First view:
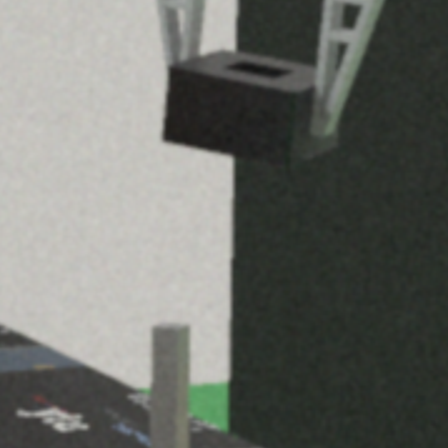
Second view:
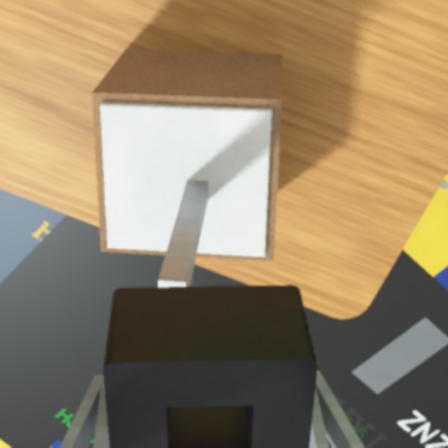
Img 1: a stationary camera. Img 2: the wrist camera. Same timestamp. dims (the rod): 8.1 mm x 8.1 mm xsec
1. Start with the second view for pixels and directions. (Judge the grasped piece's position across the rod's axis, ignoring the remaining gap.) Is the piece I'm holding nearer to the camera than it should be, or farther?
It's nearer than it should be.
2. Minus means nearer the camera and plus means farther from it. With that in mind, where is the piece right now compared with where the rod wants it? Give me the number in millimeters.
-20.8 mm
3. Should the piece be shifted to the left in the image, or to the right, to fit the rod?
It should be shifted to the left.
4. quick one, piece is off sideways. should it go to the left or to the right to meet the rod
to the left
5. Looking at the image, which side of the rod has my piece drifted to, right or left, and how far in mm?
Right, 11.6 mm
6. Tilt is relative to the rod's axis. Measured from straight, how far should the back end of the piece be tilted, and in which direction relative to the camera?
4°, toward the camera
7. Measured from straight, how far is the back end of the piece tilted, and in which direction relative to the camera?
4°, away from the camera
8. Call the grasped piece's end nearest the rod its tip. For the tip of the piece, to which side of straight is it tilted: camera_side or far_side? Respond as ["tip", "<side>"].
["tip", "camera_side"]
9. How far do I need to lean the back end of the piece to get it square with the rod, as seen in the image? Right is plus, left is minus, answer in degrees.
-8°
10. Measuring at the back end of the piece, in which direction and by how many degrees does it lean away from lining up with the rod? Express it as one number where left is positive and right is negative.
-8°
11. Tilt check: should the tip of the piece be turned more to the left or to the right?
right
